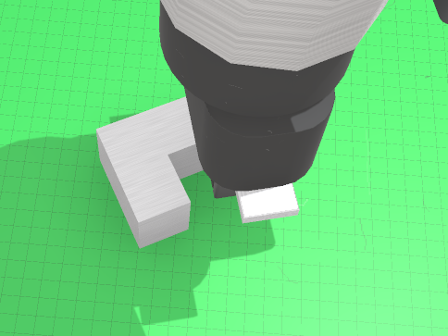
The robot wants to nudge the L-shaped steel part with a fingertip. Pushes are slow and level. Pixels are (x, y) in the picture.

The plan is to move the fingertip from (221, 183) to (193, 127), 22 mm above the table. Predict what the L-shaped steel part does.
It slides, and turns counterclockwise by about 30° (seen from above).

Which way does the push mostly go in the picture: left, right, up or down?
up
